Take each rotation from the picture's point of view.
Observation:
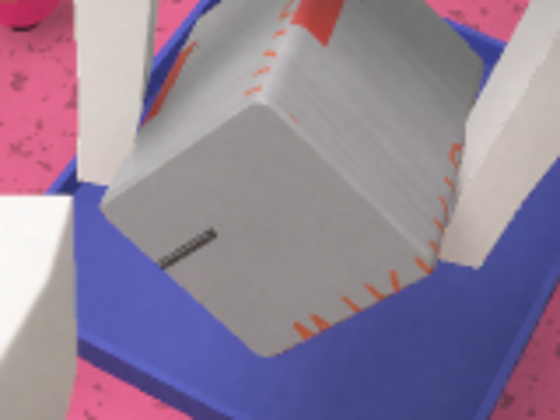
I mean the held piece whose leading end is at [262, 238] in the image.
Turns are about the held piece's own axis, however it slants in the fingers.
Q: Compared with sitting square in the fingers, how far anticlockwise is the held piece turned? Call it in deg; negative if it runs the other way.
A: -31.4
